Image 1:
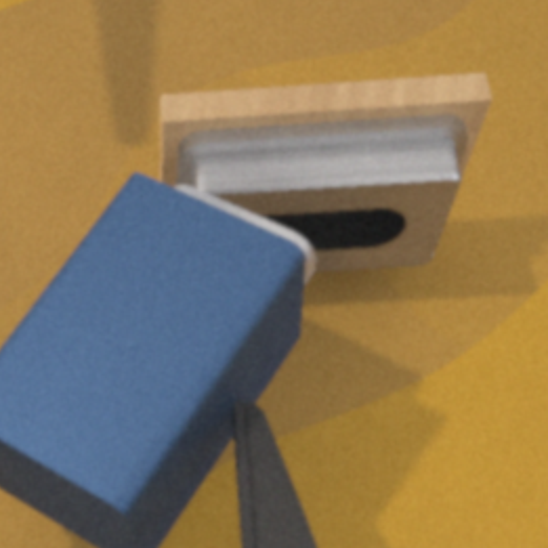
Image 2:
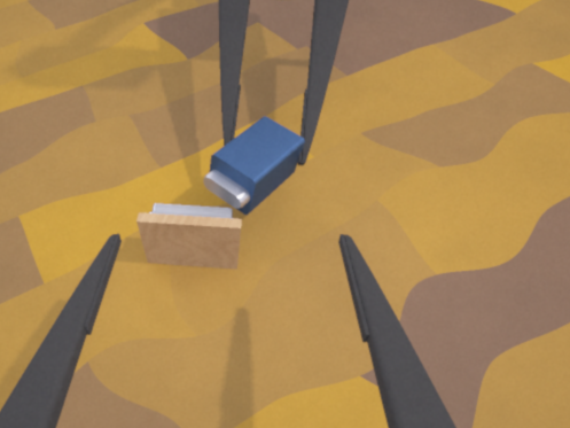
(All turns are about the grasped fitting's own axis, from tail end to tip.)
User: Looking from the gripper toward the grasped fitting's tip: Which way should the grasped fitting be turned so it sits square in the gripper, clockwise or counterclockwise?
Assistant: Clockwise

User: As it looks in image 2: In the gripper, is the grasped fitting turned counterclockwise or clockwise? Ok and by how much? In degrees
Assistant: Clockwise, 6 degrees
